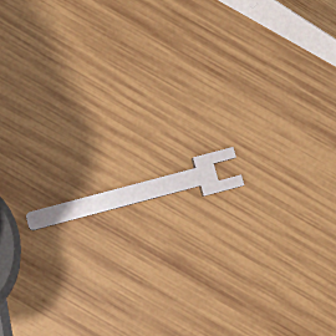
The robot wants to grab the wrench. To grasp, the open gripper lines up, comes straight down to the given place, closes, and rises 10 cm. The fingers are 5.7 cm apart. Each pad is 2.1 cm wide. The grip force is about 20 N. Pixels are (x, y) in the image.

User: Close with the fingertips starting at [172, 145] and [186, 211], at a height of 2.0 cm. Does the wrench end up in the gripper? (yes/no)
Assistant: no
